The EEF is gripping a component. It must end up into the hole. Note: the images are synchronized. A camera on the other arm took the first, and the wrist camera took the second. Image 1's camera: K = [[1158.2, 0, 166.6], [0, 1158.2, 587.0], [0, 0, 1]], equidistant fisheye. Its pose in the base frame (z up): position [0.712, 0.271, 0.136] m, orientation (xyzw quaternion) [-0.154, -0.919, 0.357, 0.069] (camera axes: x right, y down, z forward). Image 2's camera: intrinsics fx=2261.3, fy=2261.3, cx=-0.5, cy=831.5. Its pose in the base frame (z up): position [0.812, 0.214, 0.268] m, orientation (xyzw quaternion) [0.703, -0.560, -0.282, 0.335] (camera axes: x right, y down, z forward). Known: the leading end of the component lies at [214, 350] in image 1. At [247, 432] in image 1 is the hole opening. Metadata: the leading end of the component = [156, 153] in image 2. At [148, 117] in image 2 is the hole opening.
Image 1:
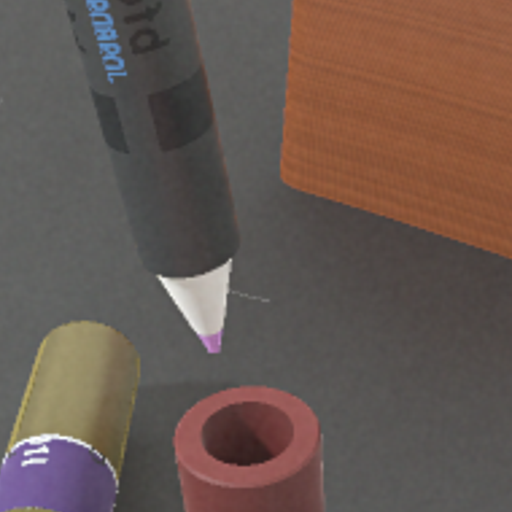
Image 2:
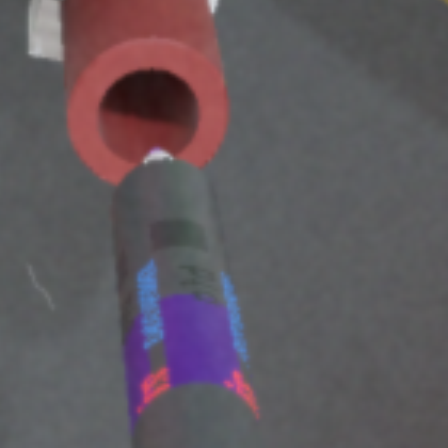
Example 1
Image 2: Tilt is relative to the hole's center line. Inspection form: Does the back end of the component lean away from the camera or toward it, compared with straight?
The back end leans 6° toward the camera.

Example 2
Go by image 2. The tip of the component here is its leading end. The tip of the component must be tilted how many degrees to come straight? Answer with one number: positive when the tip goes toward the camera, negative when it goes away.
+6°

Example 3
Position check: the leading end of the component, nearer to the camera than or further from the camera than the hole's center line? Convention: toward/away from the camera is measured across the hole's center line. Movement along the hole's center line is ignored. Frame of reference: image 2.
Nearer

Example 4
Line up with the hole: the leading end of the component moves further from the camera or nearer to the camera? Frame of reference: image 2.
Further
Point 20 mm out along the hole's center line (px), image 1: [232, 305]
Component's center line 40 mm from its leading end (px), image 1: [139, 47]
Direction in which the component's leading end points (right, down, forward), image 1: [0.20, 0.58, 0.79]
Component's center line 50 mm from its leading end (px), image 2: [184, 358]
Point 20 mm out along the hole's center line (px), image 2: [159, 201]
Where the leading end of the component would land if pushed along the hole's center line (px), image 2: [148, 91]
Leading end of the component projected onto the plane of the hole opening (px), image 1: [226, 444]
